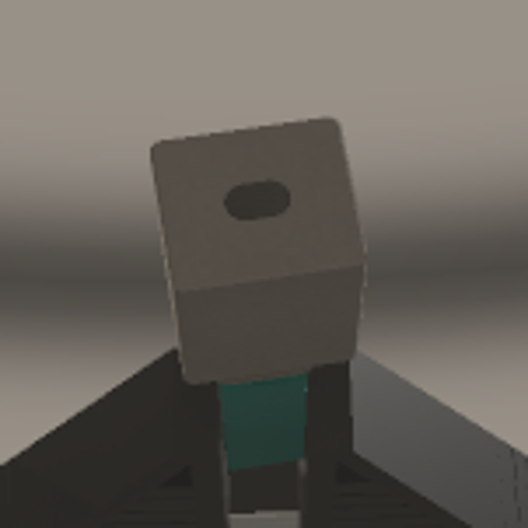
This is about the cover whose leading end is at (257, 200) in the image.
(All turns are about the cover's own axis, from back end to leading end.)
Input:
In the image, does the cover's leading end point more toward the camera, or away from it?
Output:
toward
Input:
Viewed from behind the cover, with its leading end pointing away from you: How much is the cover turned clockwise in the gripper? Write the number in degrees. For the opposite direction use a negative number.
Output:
8
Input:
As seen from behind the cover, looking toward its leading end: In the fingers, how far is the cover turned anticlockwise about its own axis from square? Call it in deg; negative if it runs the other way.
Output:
-8
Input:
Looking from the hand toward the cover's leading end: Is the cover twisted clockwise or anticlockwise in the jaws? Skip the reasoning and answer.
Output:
clockwise
